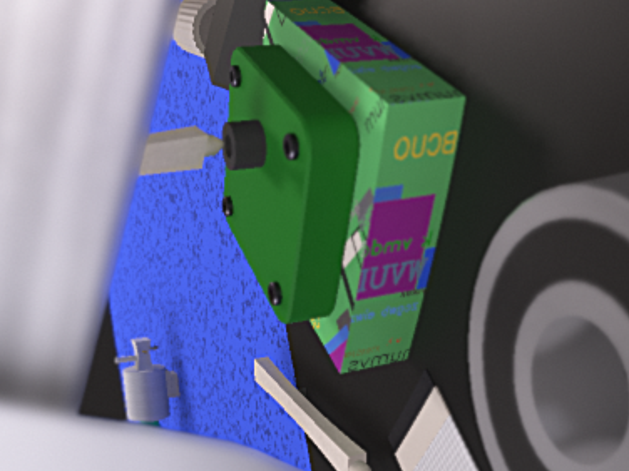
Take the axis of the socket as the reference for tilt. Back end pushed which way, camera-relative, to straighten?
Away from the camera.

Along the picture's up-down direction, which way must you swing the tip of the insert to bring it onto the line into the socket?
Downward

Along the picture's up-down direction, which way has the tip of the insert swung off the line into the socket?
Upward
